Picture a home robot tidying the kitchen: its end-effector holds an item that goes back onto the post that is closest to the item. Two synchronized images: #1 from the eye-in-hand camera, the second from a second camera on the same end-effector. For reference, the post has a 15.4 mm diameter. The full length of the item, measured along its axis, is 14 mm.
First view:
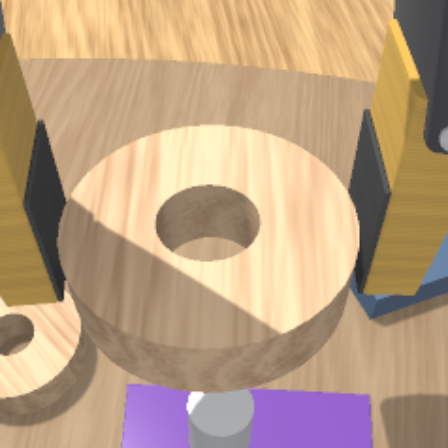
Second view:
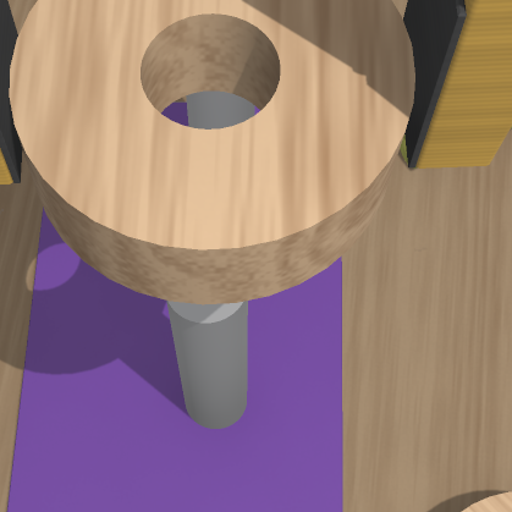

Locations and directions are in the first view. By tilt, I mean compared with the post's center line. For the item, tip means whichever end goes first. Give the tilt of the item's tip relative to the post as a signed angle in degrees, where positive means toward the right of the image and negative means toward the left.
+2°
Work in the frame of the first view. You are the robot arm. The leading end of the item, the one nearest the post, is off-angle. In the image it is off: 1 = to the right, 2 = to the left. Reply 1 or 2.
1
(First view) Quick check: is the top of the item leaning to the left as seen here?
Yes.
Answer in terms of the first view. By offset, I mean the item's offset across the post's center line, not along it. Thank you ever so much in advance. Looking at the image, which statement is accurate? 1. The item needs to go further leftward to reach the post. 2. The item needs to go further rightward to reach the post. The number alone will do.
2
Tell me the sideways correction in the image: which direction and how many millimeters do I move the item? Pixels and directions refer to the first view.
Right, 2.6 mm
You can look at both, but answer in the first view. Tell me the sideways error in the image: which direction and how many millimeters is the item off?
Left, 2.6 mm
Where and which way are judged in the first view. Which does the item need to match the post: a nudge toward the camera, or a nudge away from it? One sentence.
It needs a nudge toward the camera.
